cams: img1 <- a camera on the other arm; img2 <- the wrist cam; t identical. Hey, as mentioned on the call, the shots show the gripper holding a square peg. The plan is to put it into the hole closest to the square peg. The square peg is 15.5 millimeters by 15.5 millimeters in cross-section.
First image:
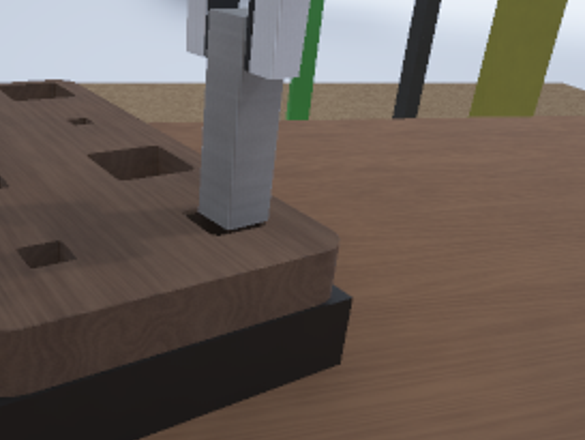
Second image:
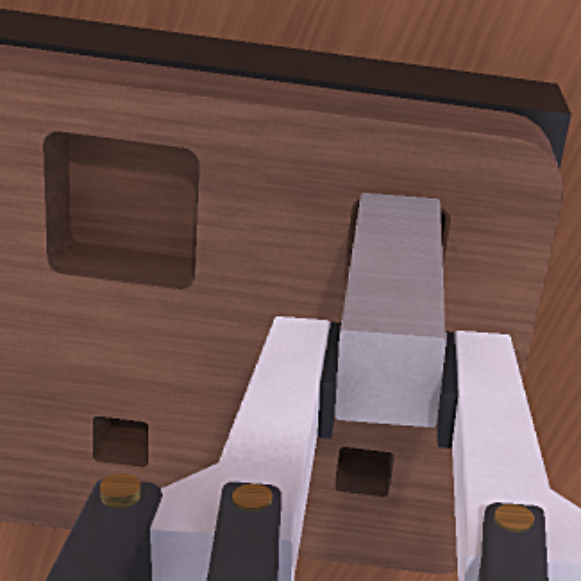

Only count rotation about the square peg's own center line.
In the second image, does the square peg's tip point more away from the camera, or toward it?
Away
